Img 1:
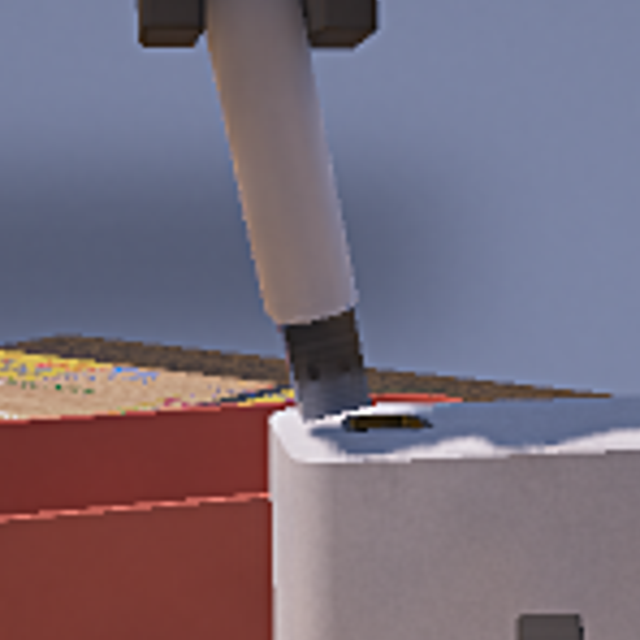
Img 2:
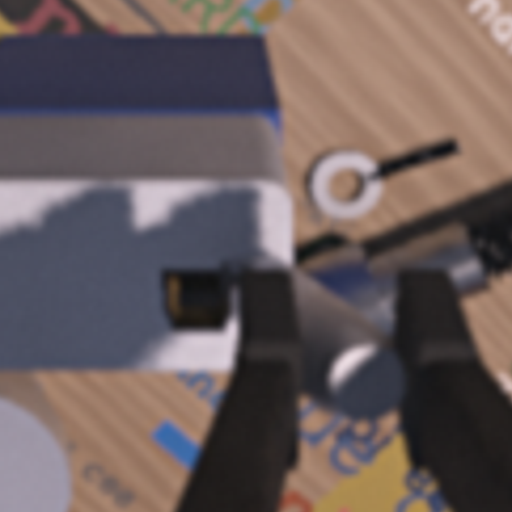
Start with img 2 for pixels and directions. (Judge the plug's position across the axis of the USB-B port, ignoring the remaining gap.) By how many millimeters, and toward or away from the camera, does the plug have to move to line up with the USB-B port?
3.6 mm away from the camera.

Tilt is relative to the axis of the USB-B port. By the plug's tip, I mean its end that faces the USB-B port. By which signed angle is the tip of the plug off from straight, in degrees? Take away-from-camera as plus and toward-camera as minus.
+9°

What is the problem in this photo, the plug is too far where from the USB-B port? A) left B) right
B

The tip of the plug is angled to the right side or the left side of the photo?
It is angled to the left side.

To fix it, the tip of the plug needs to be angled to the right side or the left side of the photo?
It needs to be angled to the right side.
